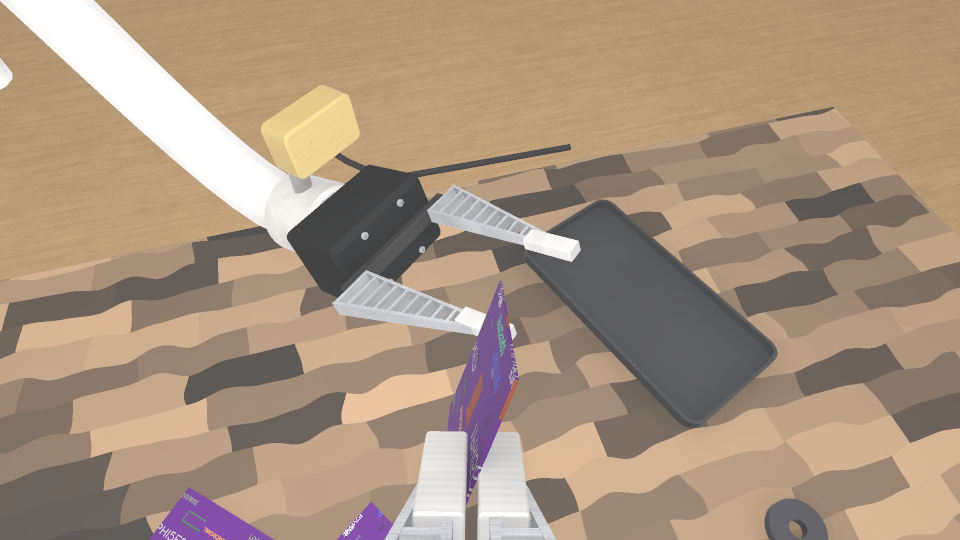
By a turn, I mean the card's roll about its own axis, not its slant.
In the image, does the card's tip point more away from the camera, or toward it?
away

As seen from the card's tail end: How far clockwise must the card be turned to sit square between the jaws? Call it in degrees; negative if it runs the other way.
-19.7
